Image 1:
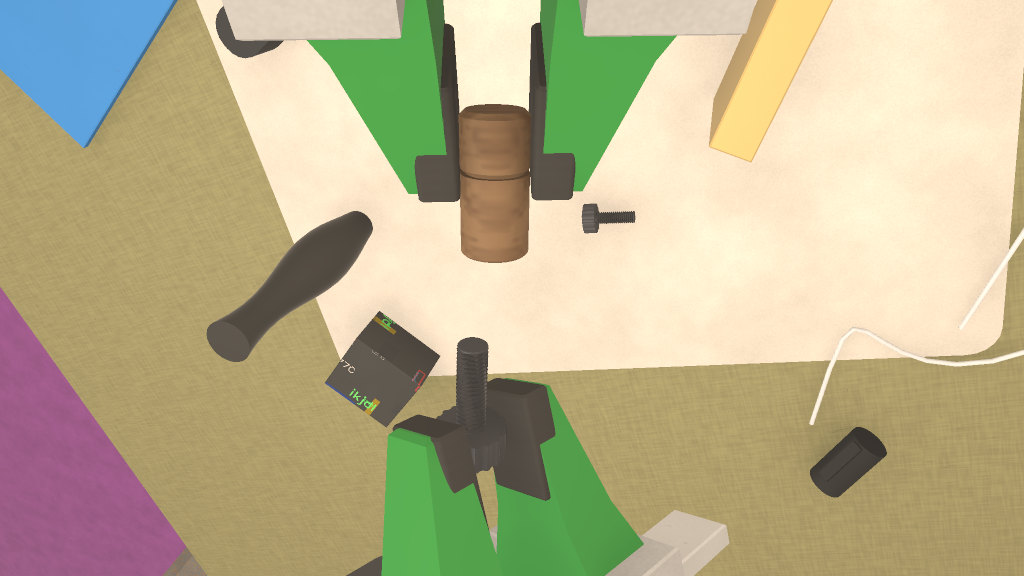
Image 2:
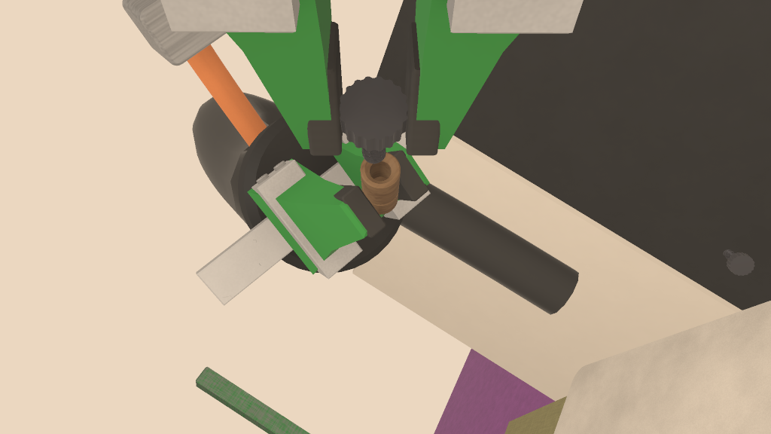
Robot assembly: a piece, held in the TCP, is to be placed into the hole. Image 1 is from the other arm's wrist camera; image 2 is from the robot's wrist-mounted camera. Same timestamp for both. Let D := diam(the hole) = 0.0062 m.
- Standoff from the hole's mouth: 19.0 mm
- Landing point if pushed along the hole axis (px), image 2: [374, 182]
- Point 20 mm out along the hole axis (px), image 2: [380, 136]
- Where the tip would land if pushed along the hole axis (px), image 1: [471, 247]
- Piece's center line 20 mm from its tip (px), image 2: [373, 117]
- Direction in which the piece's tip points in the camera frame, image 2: [-0.02, 0.26, 0.96]
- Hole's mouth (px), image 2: [380, 169]
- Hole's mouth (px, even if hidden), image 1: [494, 251]
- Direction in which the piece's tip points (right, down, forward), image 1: [0.05, -0.90, -0.44]
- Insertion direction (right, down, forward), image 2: [-0.01, 0.32, 0.95]

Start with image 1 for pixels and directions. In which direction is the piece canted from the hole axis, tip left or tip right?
Right
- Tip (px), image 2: [373, 153]
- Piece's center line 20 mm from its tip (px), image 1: [470, 431]

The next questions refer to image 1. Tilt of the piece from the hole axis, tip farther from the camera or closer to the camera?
Closer

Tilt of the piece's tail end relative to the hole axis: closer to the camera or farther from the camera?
Farther

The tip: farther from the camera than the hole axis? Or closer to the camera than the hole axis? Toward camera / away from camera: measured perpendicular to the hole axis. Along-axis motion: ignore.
Farther
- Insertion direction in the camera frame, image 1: [0.01, -0.92, -0.40]
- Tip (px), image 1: [472, 344]
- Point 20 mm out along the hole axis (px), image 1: [494, 354]
